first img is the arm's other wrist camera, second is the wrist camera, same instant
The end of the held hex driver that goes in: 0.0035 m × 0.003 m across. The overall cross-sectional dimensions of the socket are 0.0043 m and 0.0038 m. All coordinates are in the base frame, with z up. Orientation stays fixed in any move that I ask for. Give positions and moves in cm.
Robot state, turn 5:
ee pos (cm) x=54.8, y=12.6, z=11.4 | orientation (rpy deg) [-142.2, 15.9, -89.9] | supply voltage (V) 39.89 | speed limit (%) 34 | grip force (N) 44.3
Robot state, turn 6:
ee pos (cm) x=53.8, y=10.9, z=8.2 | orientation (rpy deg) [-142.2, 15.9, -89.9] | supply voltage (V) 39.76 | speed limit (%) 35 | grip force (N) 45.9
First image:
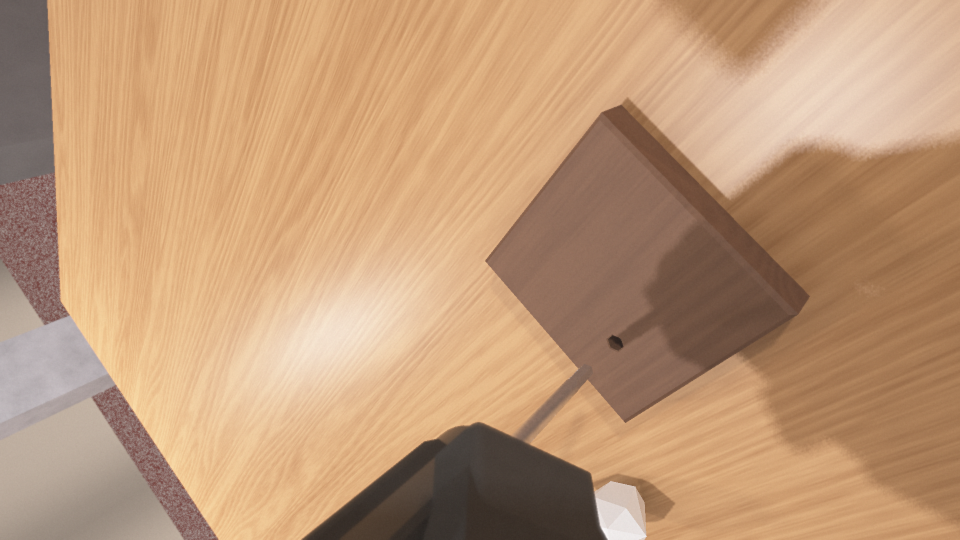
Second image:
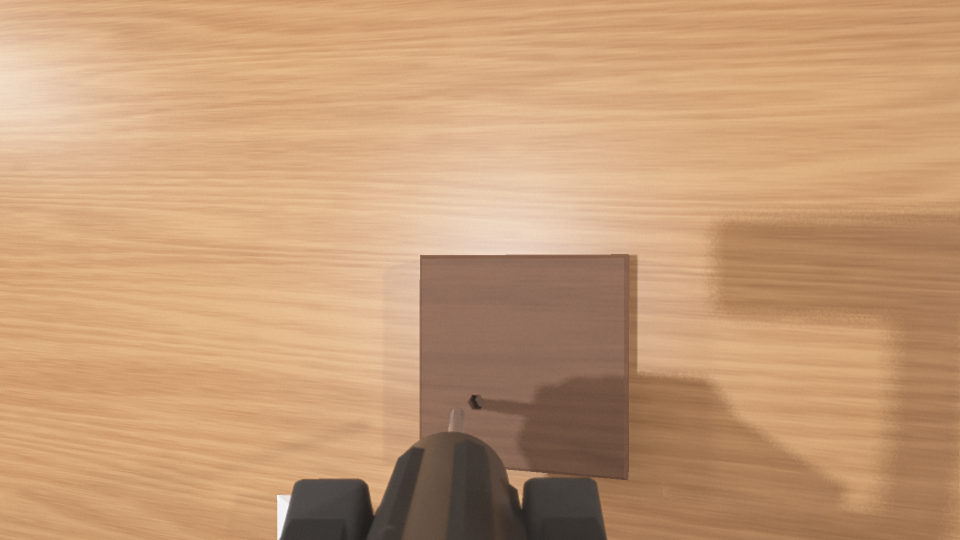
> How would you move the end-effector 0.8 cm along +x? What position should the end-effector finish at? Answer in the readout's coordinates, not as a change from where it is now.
x=54.6, y=10.9, z=8.2

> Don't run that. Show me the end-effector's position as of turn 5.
x=54.8, y=12.6, z=11.4
